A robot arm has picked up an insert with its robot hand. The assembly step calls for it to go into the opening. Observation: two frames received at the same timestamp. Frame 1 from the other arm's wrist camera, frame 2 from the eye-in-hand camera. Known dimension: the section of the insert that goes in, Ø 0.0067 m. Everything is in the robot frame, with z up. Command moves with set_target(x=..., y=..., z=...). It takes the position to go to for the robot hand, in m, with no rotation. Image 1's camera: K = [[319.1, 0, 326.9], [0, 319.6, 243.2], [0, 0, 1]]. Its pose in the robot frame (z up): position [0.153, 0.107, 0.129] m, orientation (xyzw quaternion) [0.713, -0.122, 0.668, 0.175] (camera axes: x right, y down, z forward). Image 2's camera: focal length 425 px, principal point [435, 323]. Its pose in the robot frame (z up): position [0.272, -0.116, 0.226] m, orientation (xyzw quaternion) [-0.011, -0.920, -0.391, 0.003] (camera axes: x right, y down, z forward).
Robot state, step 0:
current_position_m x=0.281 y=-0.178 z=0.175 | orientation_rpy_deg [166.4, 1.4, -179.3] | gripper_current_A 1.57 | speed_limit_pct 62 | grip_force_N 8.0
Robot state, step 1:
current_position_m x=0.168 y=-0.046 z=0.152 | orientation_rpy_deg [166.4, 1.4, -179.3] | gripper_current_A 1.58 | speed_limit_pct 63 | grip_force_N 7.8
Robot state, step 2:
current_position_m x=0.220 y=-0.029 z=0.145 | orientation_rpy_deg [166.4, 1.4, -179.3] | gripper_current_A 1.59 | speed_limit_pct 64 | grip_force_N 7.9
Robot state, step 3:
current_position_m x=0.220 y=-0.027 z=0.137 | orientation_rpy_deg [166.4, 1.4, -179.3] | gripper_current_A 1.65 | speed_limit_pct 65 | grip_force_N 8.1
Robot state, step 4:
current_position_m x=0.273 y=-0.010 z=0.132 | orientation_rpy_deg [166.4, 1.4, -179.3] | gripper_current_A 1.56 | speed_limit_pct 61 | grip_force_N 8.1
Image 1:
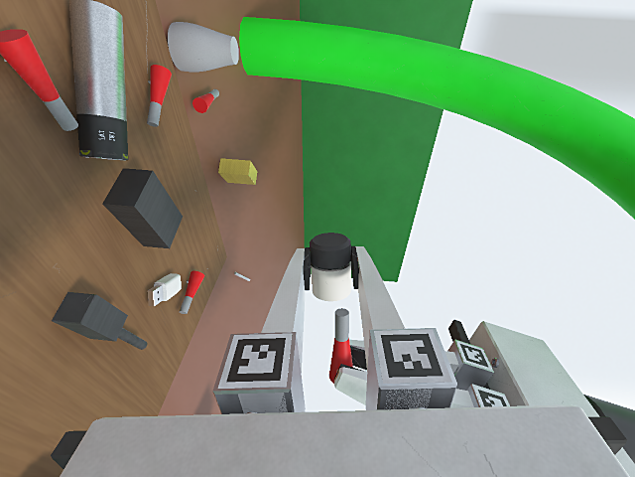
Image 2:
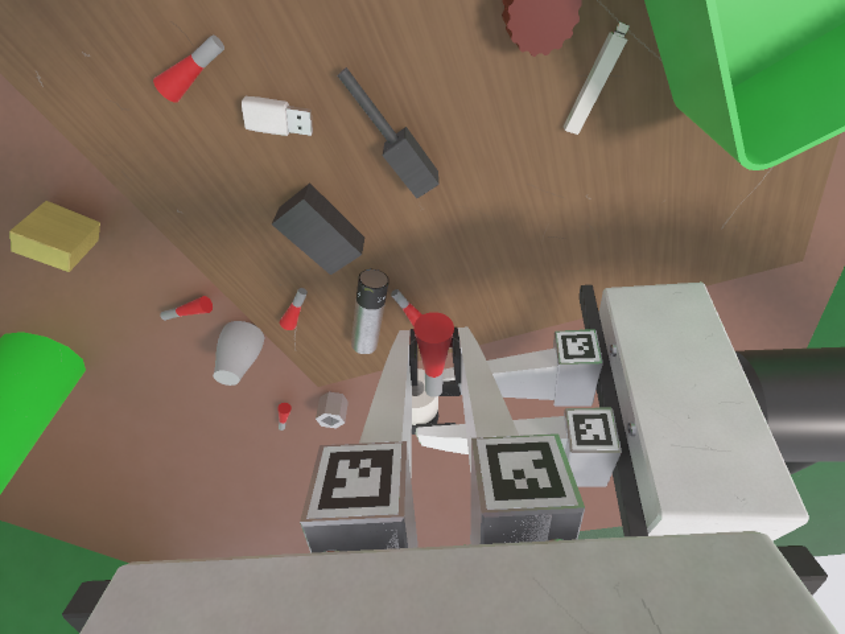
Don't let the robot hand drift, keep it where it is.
set_target(x=0.273, y=-0.010, z=0.132)

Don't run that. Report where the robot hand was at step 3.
x=0.220 y=-0.027 z=0.137

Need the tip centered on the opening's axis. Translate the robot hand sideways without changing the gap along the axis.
set_target(x=0.280, y=-0.010, z=0.127)
